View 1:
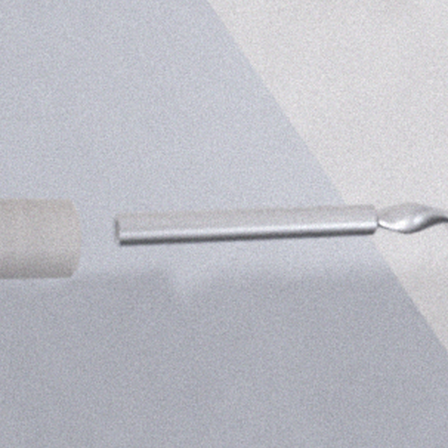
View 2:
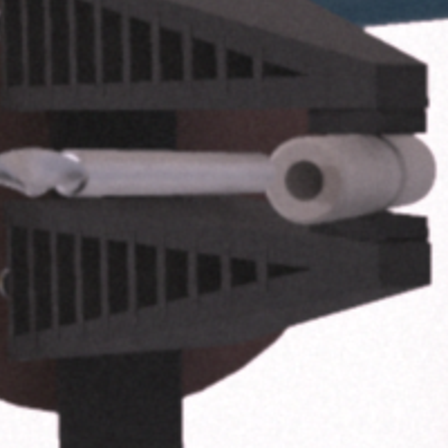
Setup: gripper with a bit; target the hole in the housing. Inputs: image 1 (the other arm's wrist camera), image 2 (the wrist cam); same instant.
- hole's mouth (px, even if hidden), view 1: (72, 238)
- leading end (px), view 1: (114, 229)
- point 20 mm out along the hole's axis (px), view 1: (281, 237)
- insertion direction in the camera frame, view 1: [-0.83, 0.01, -0.55]
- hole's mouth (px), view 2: (304, 180)
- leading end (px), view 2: (260, 173)
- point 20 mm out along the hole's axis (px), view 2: (203, 192)
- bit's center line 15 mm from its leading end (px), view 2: (148, 172)
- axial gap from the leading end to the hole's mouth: 3.0 mm
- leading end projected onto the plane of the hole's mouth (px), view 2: (275, 171)
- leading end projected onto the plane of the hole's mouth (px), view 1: (79, 230)
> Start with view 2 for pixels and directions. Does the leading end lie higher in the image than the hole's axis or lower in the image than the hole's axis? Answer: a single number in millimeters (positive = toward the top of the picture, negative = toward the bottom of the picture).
+1.0
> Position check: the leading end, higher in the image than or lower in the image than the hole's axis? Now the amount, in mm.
1.0 mm higher
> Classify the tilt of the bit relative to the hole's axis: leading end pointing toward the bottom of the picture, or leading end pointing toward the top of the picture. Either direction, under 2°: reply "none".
down
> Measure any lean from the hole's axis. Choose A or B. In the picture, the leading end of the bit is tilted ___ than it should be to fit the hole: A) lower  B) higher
A
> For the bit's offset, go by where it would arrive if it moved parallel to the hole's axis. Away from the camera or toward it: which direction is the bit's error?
Away from the camera.
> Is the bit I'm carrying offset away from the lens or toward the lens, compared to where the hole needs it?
It's offset away from the lens.
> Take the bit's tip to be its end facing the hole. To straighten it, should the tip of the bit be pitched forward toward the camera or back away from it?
The tip should be pitched back away from the camera.
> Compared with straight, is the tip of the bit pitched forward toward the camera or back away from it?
The tip is pitched forward toward the camera.
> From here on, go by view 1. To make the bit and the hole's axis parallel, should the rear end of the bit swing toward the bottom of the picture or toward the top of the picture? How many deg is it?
2° down
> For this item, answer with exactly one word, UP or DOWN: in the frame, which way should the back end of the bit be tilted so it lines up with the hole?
DOWN
